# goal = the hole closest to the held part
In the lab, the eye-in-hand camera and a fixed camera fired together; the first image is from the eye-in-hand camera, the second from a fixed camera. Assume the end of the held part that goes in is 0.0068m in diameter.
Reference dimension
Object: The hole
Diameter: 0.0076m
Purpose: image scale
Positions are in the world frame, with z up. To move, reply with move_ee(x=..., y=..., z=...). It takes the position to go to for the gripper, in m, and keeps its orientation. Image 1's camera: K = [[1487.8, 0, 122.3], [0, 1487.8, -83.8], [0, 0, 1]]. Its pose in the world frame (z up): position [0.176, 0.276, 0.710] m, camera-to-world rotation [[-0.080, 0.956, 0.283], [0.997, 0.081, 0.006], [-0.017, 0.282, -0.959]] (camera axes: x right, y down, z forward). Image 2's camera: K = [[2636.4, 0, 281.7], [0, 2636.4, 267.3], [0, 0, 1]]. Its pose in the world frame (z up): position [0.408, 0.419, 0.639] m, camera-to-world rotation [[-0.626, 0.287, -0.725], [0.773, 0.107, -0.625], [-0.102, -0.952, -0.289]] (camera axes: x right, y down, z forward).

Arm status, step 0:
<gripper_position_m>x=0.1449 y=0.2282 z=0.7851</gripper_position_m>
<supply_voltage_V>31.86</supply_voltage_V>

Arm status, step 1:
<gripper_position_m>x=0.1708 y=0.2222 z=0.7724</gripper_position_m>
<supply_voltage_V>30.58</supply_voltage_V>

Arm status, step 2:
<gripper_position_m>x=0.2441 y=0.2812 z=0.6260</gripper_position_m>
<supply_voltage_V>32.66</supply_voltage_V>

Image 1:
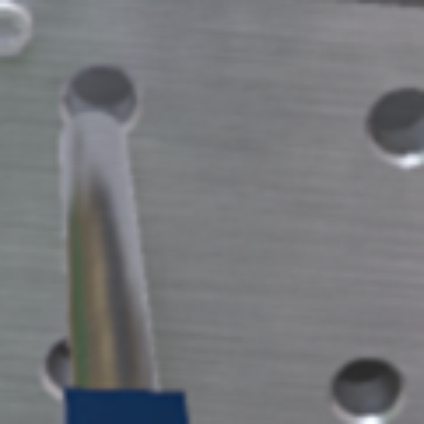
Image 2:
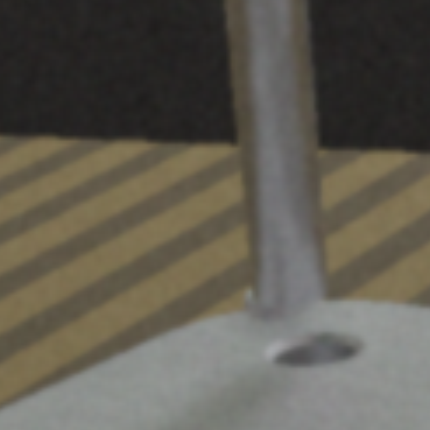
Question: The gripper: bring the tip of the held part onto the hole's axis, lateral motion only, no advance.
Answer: move_ee(x=0.2423, y=0.2817, z=0.6260)
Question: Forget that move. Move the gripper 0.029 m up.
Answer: move_ee(x=0.2441, y=0.2812, z=0.6550)
